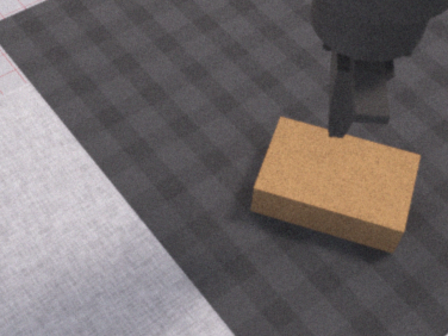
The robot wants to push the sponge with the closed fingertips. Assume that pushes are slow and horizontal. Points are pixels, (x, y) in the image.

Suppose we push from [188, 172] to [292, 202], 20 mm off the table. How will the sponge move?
It slides, and turns counterclockwise by about 15° (seen from above).
